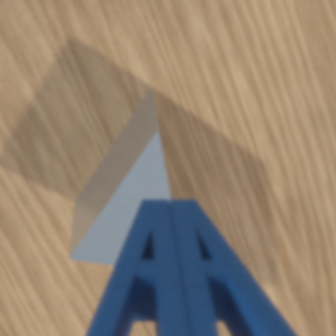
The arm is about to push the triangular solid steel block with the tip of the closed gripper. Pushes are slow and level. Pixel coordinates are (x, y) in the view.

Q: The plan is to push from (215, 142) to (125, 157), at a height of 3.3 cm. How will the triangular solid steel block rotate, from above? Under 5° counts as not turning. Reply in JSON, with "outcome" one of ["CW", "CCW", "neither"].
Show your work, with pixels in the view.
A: In the view, it goes mostly left.
The center of mass is at (135, 195). Projected to the push's height, it's at (136, 215).
The push's line passes above the center of mass.
Pushing left, above the center of mass, turns it counterclockwise.
Answer: {"outcome": "CCW"}
